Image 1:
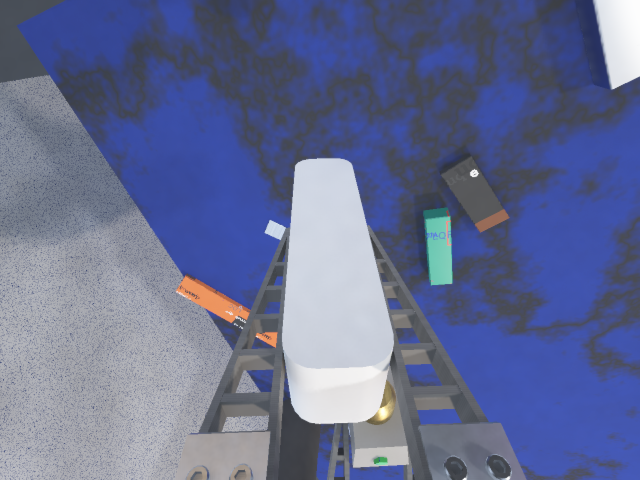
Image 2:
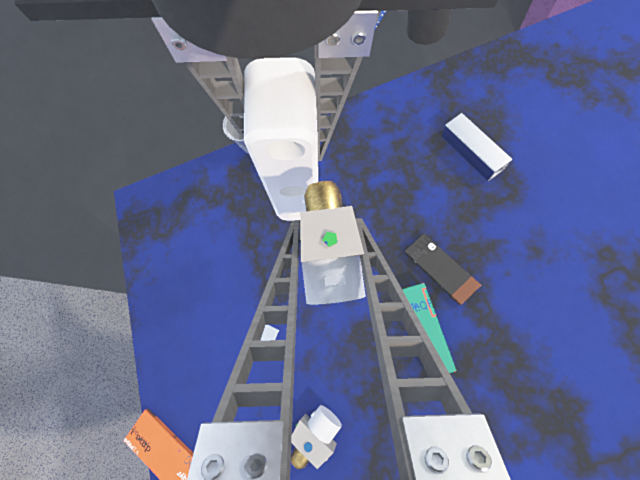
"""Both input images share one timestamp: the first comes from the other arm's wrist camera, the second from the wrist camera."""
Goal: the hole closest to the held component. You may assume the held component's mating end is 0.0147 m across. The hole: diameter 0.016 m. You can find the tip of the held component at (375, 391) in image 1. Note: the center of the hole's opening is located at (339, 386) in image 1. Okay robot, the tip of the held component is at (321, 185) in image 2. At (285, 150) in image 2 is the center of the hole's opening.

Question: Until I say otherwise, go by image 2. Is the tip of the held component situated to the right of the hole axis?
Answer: yes
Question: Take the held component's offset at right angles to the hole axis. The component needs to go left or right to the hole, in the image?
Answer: Left
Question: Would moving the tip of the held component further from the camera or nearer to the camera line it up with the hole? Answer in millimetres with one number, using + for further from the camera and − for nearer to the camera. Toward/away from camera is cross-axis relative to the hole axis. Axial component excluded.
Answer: -3.8
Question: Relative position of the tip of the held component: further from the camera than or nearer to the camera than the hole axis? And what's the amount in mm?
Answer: further, 3.8 mm
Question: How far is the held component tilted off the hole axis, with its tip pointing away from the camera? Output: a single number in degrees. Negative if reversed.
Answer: -7
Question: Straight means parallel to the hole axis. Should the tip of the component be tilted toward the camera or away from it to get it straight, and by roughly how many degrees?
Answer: Away from the camera, 7°
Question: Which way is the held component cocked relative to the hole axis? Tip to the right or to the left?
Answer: left
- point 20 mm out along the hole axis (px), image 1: (338, 414)
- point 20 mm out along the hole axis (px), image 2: (286, 198)
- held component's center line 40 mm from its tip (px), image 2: (334, 284)
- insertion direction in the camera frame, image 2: [-0.04, -0.98, 0.21]
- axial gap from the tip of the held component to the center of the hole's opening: 13.2 mm
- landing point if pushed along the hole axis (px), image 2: (319, 154)
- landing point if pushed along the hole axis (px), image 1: (379, 372)
